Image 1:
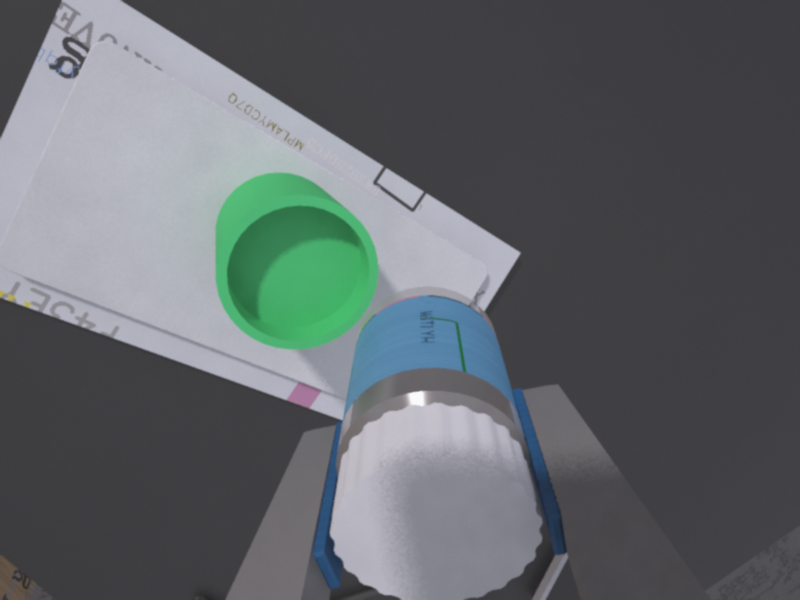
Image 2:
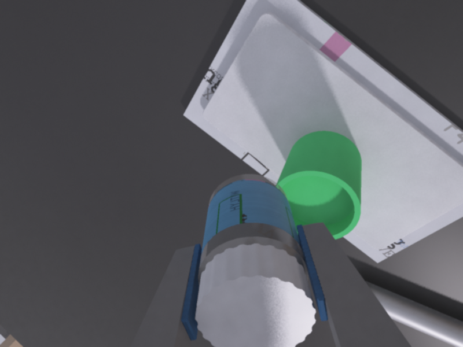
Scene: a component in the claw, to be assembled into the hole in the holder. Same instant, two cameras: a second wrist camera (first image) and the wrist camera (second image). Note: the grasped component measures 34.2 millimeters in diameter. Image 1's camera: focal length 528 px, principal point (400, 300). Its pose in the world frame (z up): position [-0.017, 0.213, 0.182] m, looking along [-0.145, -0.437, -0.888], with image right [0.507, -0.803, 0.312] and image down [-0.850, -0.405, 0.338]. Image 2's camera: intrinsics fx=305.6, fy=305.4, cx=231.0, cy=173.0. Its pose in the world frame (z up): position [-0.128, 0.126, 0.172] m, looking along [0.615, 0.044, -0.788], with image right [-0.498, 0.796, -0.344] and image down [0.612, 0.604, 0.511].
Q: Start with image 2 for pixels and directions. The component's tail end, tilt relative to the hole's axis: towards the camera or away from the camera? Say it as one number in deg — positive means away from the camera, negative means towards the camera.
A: -10
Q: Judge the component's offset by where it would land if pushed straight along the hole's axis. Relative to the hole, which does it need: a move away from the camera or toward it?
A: away
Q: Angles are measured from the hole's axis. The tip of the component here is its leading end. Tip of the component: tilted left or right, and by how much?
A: Left by 18°
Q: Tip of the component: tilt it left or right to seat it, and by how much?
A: Right by 18°
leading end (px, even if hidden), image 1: (426, 345)
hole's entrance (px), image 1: (300, 276)
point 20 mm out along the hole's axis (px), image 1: (313, 301)
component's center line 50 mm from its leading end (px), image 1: (434, 508)
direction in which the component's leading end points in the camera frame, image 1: [0.02, -0.45, 0.89]
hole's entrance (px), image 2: (313, 208)
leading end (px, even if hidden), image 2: (248, 207)
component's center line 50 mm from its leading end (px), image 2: (254, 303)
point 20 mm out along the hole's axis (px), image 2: (307, 235)
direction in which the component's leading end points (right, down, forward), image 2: [0.02, -0.45, 0.89]
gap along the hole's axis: 25.2 mm
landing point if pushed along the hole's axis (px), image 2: (263, 176)
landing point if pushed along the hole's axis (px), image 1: (395, 309)
